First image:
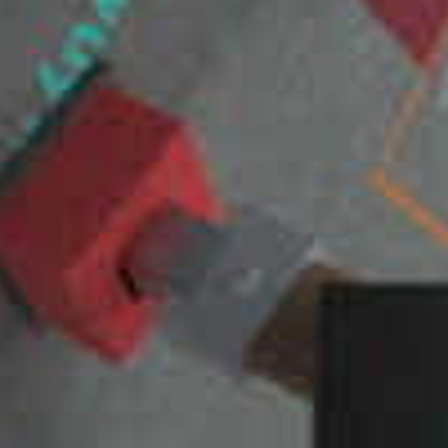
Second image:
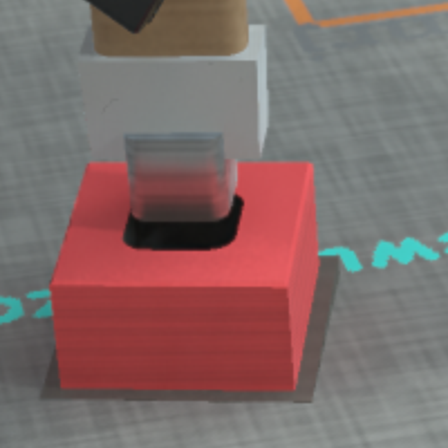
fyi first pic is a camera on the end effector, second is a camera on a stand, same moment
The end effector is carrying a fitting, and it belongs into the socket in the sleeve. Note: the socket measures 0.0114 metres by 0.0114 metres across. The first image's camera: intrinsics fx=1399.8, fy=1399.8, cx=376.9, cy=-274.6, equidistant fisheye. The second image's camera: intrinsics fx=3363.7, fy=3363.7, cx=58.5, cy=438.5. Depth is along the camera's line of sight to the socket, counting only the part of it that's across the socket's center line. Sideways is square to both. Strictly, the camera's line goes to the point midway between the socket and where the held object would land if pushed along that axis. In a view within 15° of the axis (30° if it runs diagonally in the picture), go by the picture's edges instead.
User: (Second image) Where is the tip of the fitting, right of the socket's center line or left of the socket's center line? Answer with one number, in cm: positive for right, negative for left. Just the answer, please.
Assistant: 0.03
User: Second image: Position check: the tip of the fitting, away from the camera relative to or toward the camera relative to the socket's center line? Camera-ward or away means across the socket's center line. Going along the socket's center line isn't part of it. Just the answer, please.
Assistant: away
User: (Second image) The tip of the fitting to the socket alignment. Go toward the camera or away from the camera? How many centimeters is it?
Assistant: 0.23 cm toward
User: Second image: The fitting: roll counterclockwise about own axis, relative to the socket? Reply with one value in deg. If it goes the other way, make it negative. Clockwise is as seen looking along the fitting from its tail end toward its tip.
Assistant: 0.1
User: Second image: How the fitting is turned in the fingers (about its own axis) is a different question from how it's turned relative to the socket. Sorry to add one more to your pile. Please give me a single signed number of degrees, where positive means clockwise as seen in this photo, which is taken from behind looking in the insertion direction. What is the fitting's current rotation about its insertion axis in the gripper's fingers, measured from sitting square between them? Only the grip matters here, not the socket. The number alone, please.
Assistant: -15.7
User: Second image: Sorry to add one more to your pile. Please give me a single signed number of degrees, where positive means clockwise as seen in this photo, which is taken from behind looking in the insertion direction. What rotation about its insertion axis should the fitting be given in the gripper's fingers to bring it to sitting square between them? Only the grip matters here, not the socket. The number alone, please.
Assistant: 15.7
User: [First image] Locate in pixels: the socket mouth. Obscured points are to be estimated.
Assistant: (153, 252)
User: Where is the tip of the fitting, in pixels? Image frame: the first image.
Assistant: (156, 247)
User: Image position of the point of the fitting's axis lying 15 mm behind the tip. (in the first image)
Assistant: (263, 304)
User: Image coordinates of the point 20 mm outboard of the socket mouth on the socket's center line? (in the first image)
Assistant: (296, 327)
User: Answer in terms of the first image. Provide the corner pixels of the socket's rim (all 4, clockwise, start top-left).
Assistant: (170, 191), (191, 239), (137, 310), (112, 265)
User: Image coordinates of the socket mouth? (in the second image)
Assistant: (183, 220)
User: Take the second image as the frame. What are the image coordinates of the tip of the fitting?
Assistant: (185, 197)
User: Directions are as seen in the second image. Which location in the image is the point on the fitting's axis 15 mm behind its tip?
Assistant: (173, 64)
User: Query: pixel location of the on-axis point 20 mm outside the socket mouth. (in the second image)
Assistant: (167, 41)
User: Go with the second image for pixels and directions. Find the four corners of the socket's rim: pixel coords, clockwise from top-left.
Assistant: (135, 190), (247, 190), (233, 250), (118, 250)
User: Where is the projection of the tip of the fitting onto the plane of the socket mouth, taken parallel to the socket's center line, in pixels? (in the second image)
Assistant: (185, 207)
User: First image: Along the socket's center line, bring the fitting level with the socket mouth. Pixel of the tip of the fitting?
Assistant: (148, 243)
